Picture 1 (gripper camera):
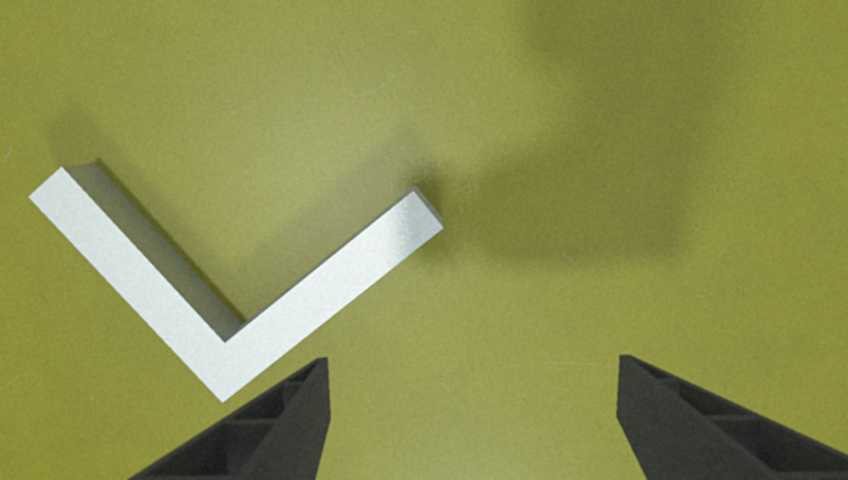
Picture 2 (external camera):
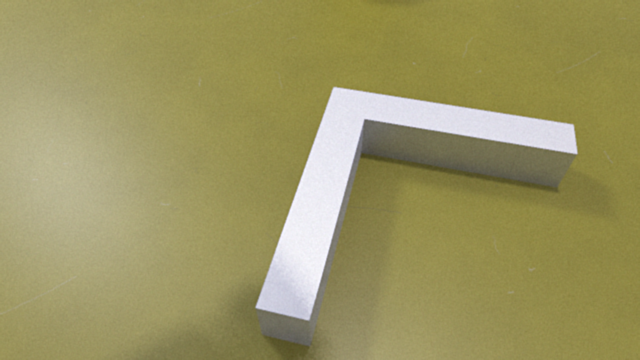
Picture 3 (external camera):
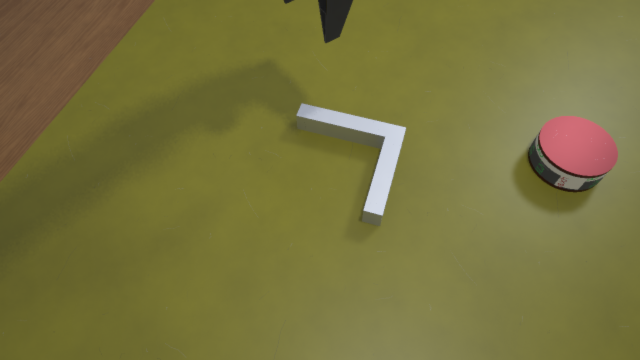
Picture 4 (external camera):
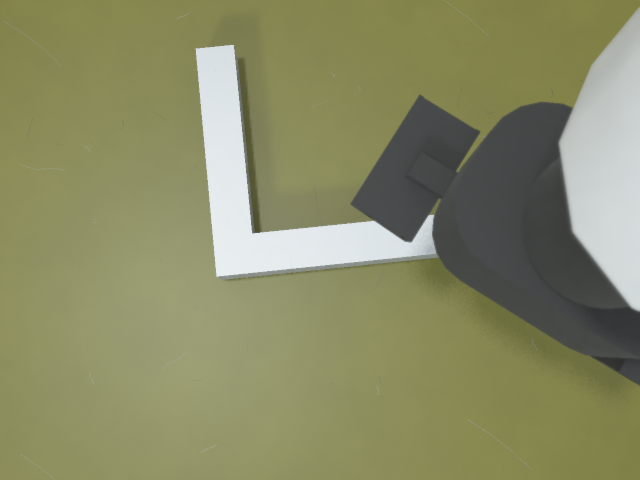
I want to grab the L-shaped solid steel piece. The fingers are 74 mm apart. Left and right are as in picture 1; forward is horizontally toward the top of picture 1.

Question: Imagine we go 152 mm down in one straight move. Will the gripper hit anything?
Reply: Yes.
